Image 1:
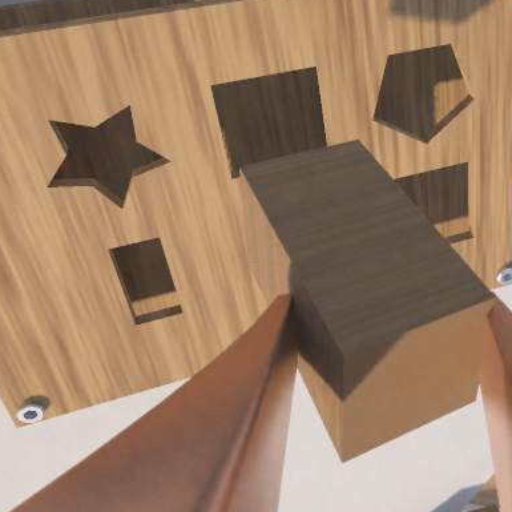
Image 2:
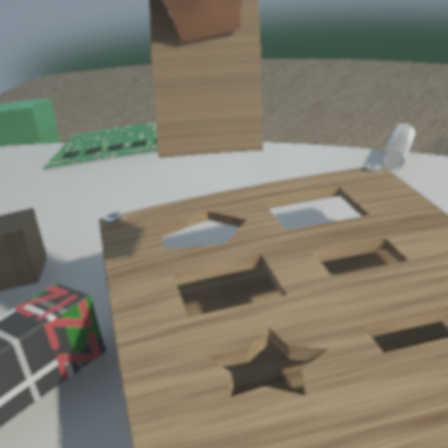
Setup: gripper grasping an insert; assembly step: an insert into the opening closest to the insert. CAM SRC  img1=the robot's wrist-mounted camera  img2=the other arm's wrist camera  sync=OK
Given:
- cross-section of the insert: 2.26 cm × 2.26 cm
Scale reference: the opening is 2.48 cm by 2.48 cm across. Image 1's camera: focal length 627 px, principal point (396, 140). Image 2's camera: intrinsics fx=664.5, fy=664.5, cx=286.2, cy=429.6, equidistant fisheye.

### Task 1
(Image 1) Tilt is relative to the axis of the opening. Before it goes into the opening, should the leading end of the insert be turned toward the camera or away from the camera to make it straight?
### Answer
away

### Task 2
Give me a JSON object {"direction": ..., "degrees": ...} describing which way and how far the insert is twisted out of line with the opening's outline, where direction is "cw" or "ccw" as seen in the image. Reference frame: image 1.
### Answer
{"direction": "cw", "degrees": 5.0}

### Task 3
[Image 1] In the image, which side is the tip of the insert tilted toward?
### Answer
Left

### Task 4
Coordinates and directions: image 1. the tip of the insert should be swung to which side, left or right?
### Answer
right
